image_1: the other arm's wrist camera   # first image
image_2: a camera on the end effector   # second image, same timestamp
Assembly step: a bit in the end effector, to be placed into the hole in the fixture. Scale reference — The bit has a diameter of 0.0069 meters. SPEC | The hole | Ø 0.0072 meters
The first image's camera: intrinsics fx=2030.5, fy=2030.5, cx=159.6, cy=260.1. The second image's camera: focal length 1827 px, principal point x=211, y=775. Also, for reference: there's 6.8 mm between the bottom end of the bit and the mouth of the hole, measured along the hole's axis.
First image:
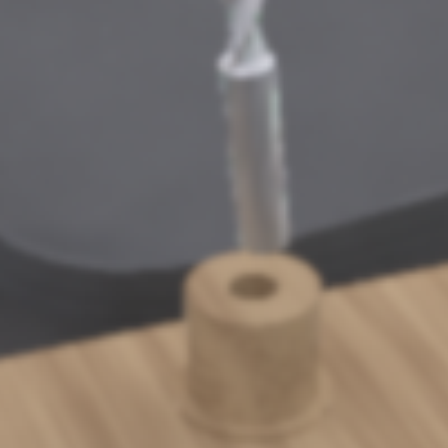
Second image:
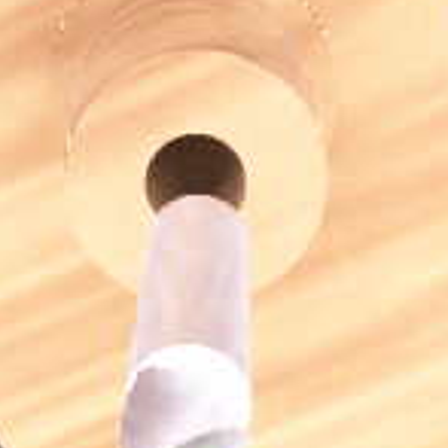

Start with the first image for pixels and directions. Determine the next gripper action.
Tilt the bit's tail end 5° to the right and 2° further from the camera, pivoting on its leading end. Move the bit 0.15 cm to the left. Then slide it straight in.

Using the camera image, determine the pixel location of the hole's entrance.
x=253, y=286

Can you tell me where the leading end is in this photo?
x=264, y=244

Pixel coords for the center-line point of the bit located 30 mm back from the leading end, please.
x=245, y=49

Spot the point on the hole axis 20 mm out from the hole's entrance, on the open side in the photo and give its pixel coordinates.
x=254, y=159

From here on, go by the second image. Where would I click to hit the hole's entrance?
x=195, y=184

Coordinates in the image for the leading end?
x=198, y=243

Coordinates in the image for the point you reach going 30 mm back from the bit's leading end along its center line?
x=187, y=418

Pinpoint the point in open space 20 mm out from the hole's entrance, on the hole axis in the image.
x=201, y=305

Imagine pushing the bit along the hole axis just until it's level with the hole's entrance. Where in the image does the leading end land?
x=196, y=204

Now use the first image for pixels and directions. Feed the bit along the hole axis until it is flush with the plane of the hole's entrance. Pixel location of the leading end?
x=264, y=286
